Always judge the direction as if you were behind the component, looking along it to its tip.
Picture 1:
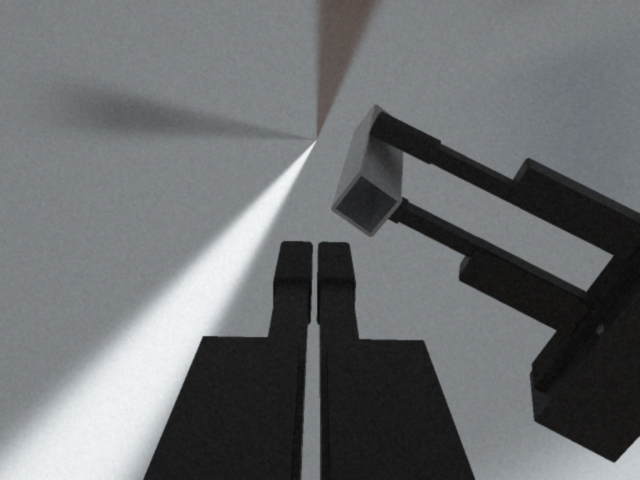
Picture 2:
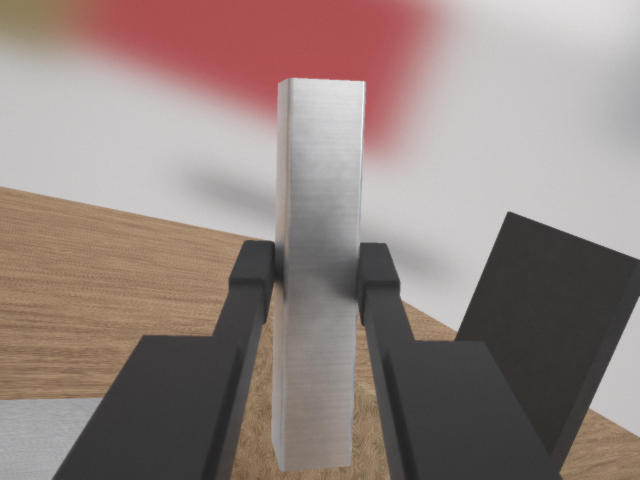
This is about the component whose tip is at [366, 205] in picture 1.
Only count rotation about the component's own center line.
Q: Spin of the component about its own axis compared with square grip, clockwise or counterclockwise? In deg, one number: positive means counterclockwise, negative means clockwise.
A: +12
